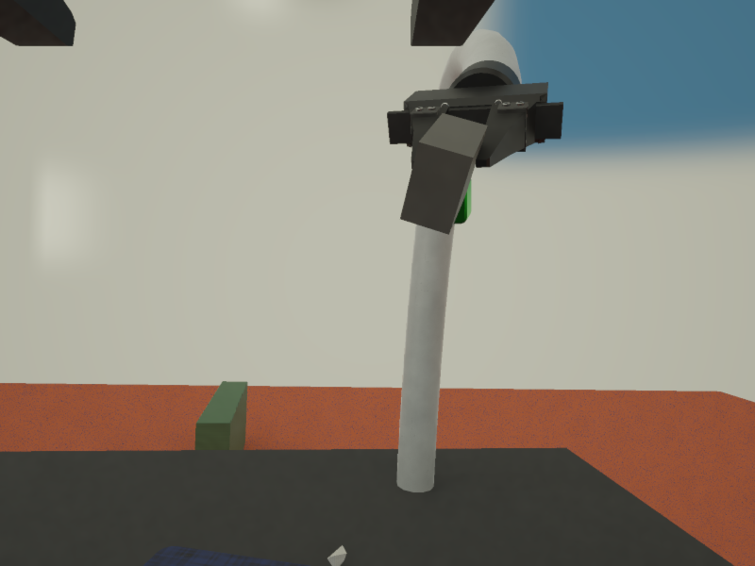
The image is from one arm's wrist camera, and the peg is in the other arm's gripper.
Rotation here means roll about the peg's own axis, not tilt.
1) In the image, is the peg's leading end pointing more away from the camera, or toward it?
Toward
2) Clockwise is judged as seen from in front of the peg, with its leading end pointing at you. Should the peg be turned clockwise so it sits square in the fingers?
No
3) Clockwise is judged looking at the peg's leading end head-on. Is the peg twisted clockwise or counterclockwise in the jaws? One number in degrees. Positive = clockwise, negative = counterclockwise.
18
